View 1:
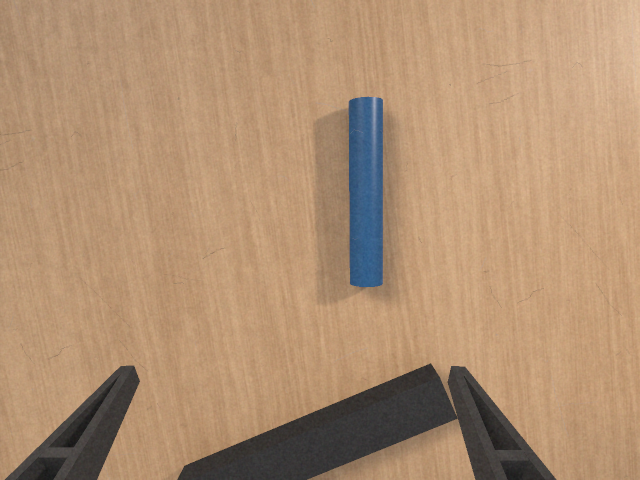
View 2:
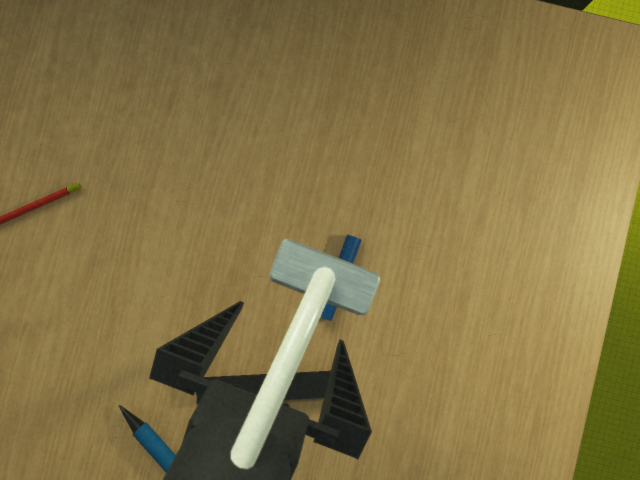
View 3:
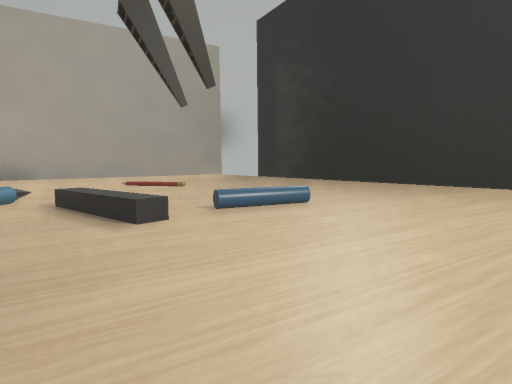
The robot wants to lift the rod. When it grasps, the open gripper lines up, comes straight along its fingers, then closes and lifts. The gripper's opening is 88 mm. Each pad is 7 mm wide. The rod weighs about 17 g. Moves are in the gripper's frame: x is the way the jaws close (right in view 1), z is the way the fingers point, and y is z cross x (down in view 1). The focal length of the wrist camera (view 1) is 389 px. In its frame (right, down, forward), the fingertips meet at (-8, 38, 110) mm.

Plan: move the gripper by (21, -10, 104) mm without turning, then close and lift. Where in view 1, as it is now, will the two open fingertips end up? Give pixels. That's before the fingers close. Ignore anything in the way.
(261, 191) and (439, 190)

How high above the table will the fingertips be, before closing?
6 mm

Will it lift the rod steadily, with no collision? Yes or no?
Yes
